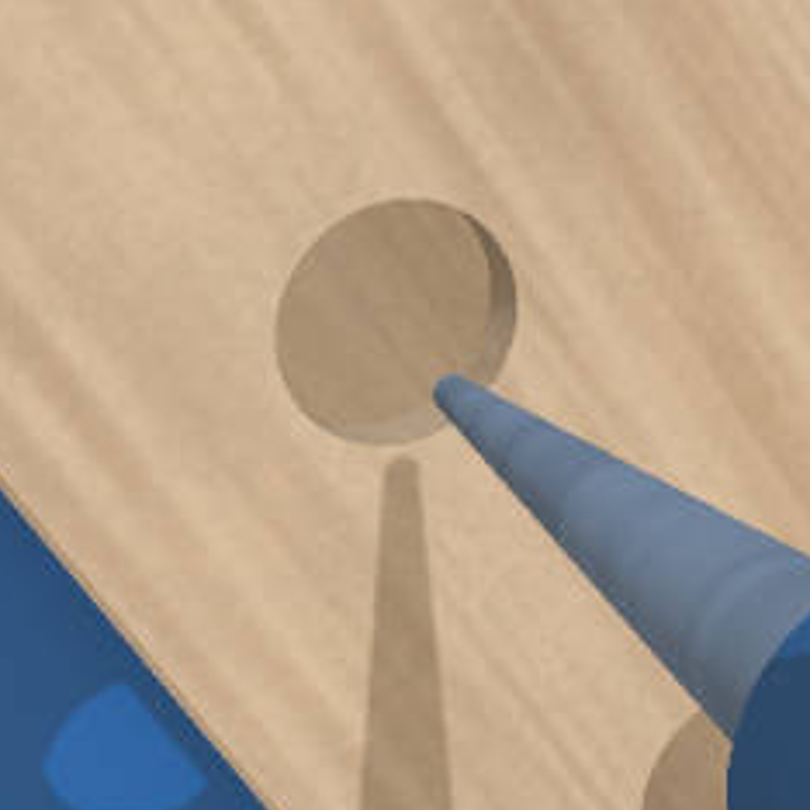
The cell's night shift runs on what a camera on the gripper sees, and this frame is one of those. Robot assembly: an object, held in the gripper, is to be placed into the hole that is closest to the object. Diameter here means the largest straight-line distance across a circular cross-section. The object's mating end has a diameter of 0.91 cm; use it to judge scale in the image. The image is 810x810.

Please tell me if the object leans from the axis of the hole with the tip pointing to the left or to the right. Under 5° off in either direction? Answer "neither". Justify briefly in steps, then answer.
Tip at (450, 392)
30 mm back along its center line: (721, 604)
If it were straight, that would be at (725, 603)
The difference has a component of 3.9 px to the left
At about 22.62 px/mm, that's 3.9 / 22.62 = 0.2 mm
Its tail end leans asin(0.2 / 30) = 0° that way
Final answer: neither

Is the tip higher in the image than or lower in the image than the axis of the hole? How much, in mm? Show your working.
Tip at (450, 392), hole at (398, 322)
Gap along the axis ≈ 6.9 mm
Pushed straight in, it lands at (398, 352)
Its miss has a component of 29.7 px toward the bottom of the picture
Scale that way ≈ 19.12 px/mm
Offset = 29.7 / 19.12 = 1.6 mm
Final answer: lower, 1.6 mm

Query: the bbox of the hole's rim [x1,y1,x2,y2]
[275, 198, 517, 445]

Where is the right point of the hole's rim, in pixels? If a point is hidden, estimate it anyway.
(517, 303)

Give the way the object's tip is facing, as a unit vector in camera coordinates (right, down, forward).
[-0.50, -0.19, 0.85]

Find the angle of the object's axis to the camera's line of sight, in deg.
28°
